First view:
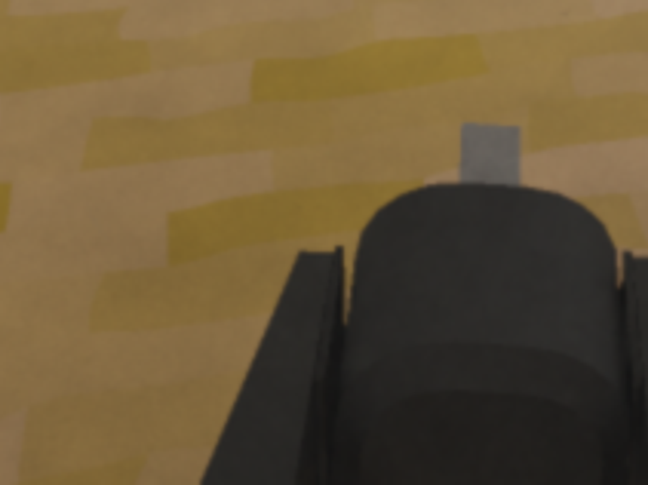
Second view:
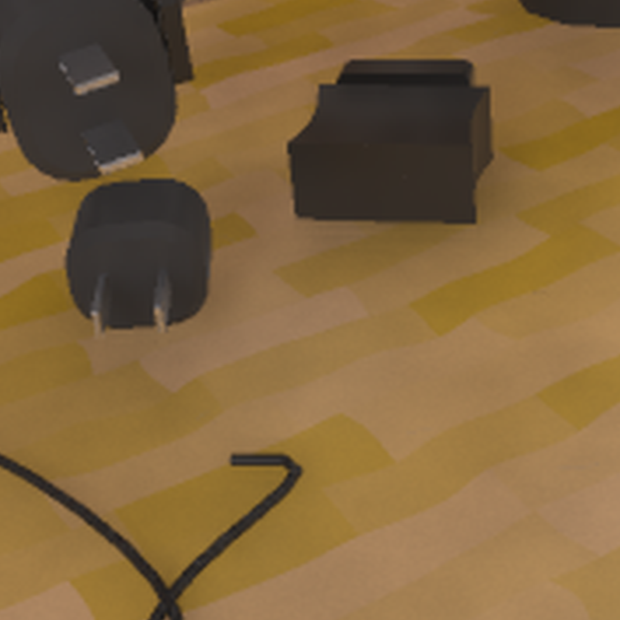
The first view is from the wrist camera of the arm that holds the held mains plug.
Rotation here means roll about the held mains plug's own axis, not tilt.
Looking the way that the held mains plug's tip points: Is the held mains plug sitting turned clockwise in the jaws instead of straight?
Yes
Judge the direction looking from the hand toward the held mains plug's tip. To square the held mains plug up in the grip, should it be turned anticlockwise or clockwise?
Anticlockwise
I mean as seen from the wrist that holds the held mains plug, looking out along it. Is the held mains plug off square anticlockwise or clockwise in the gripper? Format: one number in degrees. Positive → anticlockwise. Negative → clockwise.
-4
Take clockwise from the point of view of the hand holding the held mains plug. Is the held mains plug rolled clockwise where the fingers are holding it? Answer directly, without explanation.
Yes
